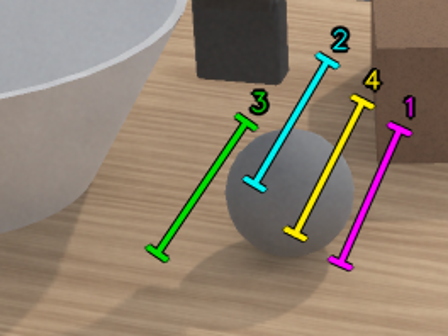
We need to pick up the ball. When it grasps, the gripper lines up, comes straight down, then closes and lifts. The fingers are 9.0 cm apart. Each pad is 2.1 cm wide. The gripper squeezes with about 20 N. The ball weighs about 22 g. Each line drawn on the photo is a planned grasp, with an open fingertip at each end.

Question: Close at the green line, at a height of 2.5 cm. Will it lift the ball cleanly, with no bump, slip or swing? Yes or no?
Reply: No
